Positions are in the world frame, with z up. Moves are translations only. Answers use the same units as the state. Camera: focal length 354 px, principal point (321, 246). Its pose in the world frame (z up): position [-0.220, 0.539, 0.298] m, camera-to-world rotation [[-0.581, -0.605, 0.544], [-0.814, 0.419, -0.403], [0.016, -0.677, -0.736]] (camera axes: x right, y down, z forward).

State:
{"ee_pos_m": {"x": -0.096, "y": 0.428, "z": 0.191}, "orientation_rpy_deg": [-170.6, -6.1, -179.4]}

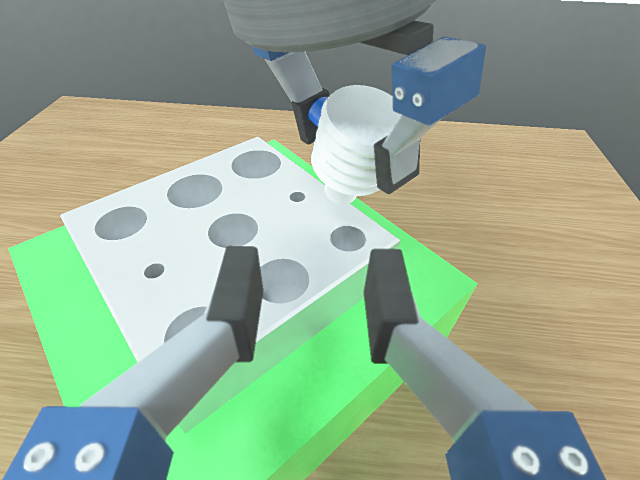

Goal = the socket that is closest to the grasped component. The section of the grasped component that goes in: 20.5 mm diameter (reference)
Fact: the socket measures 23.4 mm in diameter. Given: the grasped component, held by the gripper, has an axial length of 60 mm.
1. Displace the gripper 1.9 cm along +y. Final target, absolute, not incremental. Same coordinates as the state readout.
{"x": -0.096, "y": 0.447, "z": 0.191}

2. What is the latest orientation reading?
[-170.6, -6.1, -179.4]

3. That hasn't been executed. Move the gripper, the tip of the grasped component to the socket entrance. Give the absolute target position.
{"x": -0.109, "y": 0.430, "z": 0.163}
